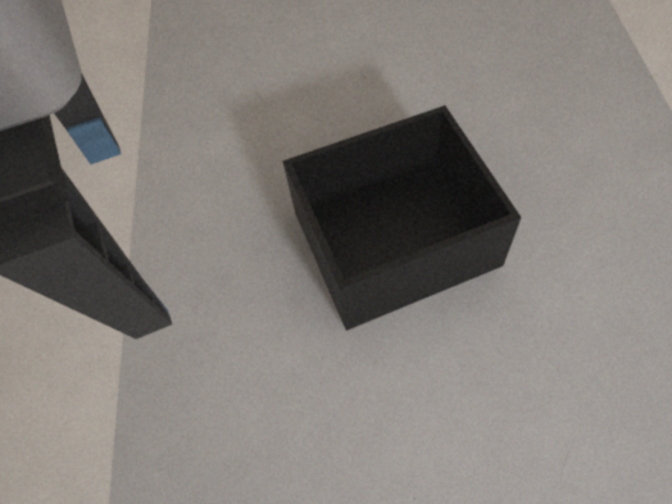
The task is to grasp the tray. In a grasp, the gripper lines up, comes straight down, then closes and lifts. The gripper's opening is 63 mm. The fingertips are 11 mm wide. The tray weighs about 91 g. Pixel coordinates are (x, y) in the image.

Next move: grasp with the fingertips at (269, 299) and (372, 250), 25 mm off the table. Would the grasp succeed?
Yes
